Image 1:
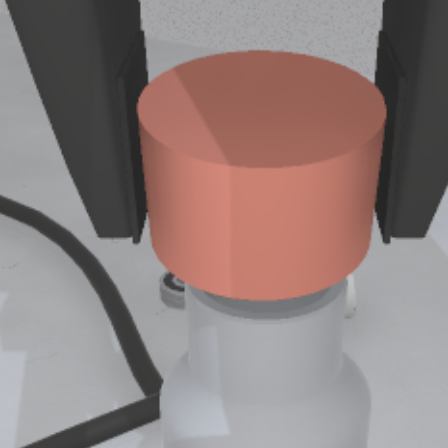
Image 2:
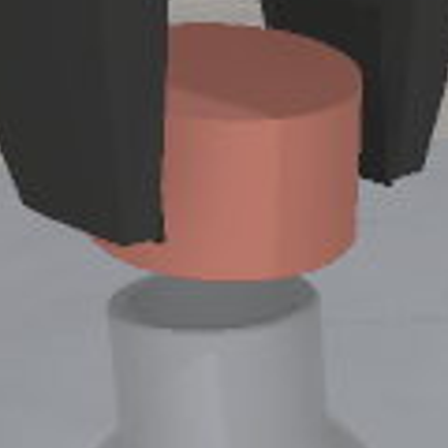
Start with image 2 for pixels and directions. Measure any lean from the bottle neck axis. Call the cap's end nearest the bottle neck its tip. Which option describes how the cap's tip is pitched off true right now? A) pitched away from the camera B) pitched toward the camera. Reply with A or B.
A
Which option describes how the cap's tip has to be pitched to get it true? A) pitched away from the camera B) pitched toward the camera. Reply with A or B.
B
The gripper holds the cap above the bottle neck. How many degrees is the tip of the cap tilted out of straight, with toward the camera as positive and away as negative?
-6.2°
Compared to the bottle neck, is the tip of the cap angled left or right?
Left.
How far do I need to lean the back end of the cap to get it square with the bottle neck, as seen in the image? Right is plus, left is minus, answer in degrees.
-4.9°
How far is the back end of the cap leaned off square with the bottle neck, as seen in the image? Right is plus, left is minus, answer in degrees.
4.9°
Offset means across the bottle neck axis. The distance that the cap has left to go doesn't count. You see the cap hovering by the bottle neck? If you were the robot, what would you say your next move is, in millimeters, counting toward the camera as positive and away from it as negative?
-3.2 mm
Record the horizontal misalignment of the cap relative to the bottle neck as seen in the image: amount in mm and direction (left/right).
1.4 mm right
